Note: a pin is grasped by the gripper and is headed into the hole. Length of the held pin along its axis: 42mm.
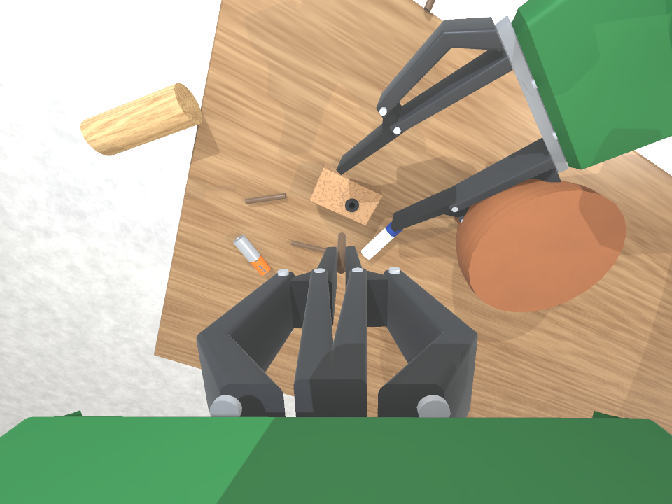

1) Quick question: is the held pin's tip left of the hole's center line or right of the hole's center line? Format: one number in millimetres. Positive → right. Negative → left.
-8.6
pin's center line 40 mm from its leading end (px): [341, 267]
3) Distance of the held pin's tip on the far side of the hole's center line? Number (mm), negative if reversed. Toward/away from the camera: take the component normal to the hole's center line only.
-5.2
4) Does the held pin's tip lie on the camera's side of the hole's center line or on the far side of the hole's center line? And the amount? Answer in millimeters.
camera's side, 5.2 mm
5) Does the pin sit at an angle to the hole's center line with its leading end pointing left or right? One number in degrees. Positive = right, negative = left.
0
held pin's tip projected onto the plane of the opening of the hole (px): [342, 200]
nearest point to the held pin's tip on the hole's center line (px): [353, 242]
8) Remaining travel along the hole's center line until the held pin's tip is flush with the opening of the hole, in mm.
Unclear from this far: about 62 to 89 mm. A closer look would settle it.
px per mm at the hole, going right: 1.1
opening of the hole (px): [352, 205]
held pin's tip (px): [341, 235]
